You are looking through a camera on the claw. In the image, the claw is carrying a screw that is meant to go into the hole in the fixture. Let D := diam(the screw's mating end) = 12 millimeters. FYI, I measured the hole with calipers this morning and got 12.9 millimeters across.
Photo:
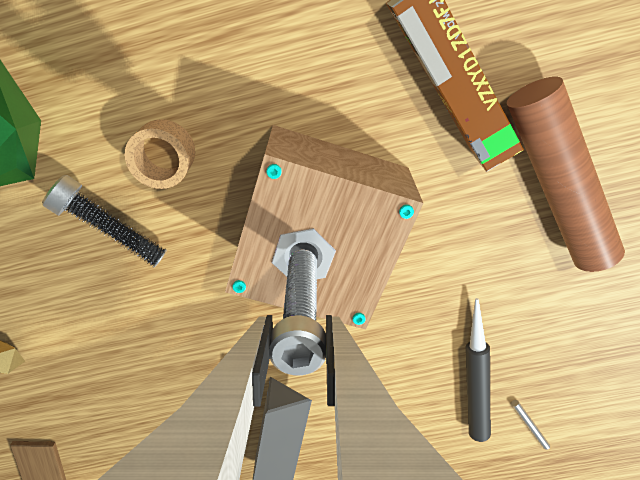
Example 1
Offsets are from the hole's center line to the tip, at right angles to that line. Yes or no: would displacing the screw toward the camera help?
No
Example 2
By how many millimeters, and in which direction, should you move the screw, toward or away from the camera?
3.3 mm away from the camera
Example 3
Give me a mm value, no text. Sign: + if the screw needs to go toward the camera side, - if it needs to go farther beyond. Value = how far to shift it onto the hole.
-3.3
